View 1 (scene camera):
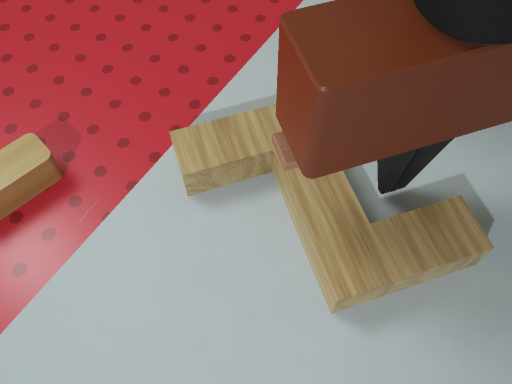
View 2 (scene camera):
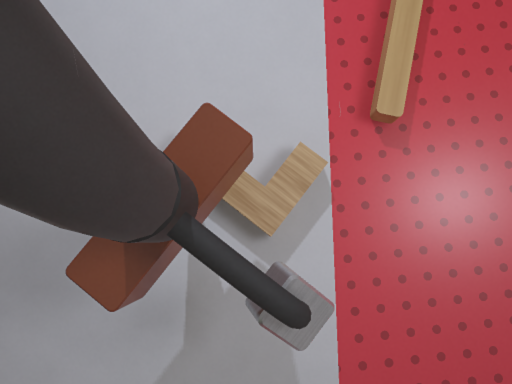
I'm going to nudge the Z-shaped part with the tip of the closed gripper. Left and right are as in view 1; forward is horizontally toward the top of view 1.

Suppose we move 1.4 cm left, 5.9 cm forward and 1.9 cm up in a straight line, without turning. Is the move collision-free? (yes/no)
yes
